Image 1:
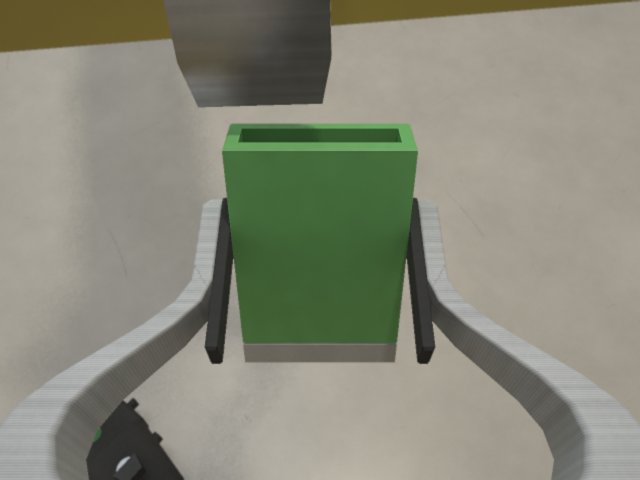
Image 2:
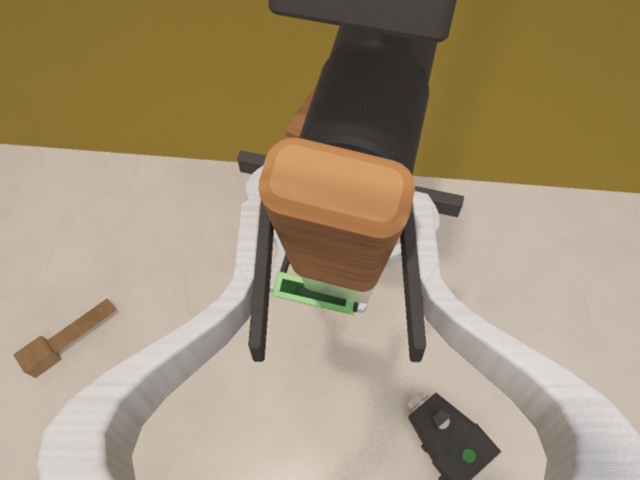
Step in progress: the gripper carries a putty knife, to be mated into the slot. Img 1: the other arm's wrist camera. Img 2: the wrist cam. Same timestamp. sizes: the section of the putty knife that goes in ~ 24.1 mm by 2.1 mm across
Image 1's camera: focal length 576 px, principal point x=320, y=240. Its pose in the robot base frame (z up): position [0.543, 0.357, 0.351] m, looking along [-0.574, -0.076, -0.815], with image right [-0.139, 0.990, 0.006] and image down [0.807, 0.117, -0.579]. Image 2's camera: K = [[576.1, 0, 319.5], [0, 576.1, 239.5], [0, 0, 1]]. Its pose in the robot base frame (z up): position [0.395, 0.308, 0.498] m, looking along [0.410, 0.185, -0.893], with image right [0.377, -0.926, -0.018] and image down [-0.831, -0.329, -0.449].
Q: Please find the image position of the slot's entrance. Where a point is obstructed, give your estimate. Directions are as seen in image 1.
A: x=319, y=135
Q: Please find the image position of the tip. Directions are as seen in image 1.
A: x=260, y=104
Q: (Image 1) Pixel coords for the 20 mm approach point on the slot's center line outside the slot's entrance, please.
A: x=319, y=14
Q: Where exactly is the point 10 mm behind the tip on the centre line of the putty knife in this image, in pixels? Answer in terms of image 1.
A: x=253, y=45
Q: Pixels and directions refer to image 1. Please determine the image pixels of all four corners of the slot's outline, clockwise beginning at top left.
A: x=241, y=128, x=398, y=128, x=401, y=142, x=238, y=142
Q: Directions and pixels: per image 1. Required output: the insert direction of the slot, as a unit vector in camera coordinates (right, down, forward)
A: [0.00, 0.81, 0.58]
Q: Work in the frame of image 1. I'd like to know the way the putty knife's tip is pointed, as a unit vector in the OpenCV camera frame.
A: [0.04, 0.76, 0.65]
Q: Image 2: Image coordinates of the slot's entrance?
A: x=313, y=292
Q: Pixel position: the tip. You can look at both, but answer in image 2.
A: x=336, y=295
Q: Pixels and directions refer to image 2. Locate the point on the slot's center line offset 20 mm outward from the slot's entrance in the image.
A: x=308, y=289
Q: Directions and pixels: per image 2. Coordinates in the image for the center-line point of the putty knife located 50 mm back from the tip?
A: x=336, y=276
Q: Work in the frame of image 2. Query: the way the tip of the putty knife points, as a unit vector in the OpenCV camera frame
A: [0.03, 0.21, 0.98]
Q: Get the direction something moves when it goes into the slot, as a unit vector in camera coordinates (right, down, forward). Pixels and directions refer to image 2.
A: [0.09, 0.14, 0.99]
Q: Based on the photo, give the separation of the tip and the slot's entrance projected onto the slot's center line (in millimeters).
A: 5.9 mm
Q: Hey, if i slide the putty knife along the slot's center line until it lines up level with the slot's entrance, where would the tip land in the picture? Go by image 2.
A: x=337, y=296
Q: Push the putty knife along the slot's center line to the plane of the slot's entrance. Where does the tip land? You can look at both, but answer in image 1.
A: x=262, y=136
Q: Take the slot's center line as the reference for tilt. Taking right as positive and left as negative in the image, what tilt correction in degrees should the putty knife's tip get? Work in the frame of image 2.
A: 4°
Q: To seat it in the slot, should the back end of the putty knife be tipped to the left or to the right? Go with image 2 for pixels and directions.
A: left
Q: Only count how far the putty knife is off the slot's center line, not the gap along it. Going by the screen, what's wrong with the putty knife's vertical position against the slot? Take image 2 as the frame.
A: It's low
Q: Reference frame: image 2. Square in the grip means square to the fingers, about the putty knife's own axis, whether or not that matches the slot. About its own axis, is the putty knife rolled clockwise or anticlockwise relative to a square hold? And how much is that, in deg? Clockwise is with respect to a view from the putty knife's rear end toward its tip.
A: clockwise, 15 degrees
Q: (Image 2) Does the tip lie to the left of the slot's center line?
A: no
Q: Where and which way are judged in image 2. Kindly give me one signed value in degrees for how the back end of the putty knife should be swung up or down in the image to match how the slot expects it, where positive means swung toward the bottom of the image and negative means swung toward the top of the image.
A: +4°
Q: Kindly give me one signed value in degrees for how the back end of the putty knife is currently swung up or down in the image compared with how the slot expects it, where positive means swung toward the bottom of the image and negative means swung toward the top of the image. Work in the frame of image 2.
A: -4°
